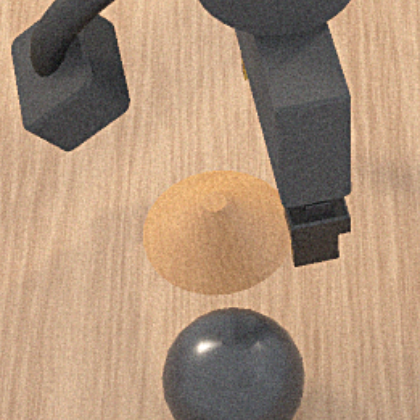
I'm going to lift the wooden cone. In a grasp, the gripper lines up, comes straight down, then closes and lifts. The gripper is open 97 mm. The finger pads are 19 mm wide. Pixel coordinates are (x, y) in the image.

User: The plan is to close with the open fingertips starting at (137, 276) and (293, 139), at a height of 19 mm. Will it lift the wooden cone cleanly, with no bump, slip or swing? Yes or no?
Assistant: No
